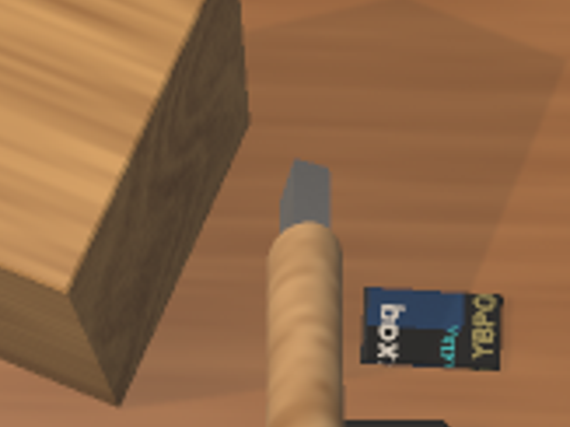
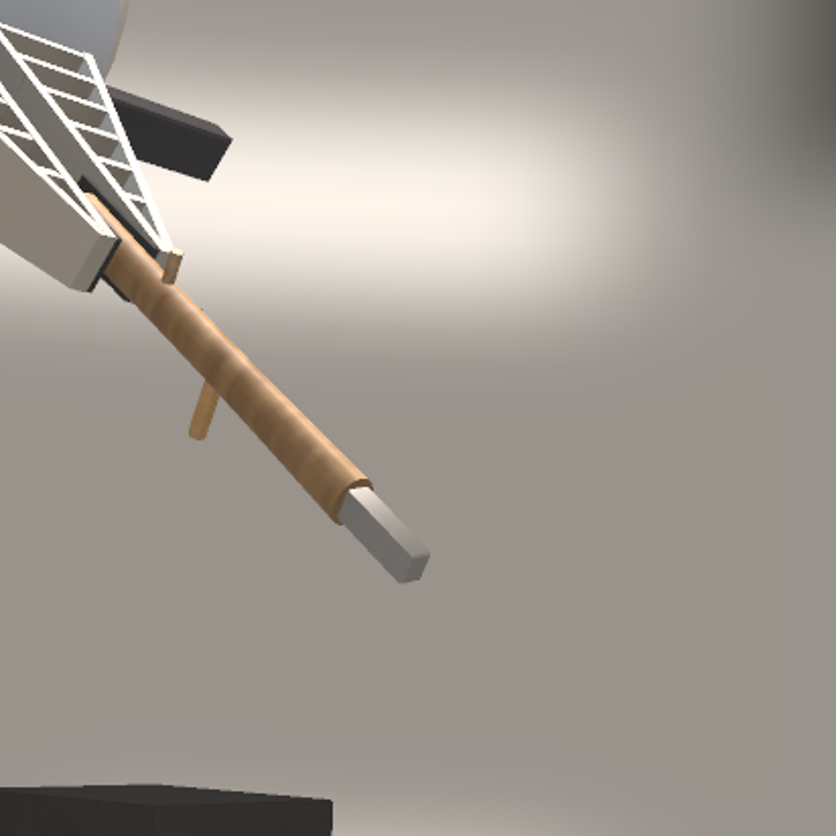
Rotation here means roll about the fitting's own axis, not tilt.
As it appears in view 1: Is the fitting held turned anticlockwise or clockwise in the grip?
Clockwise
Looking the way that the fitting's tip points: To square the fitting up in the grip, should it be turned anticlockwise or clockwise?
Anticlockwise
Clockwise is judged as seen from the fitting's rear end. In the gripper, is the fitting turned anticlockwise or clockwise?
Clockwise
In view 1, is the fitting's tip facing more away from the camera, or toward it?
Away
